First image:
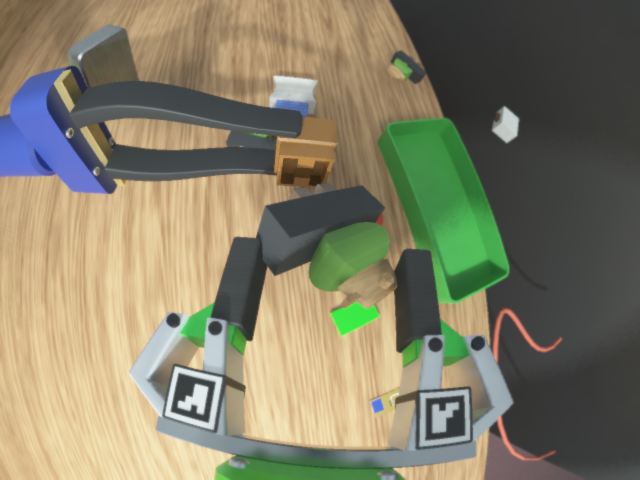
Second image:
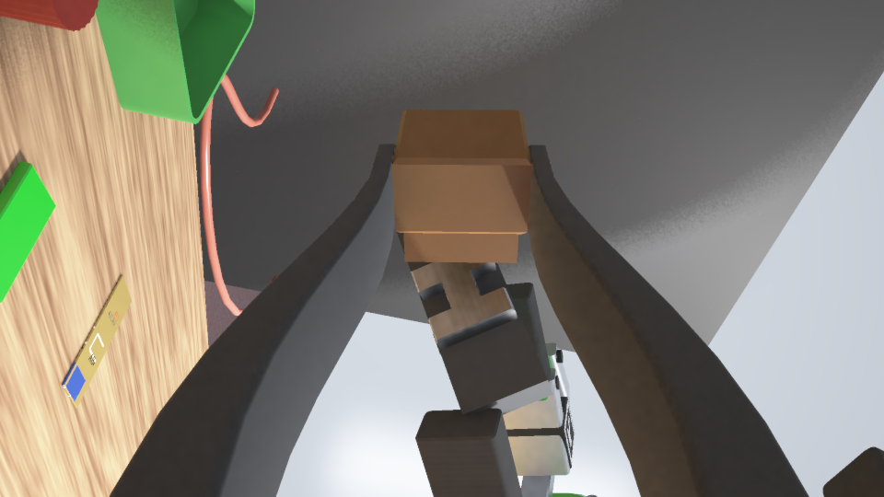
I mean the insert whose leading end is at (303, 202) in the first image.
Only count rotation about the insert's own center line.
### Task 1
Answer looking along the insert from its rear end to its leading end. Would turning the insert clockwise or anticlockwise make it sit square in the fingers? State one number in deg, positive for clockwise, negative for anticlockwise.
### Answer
-26

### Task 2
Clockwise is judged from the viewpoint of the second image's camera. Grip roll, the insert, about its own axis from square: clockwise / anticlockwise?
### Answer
Anticlockwise
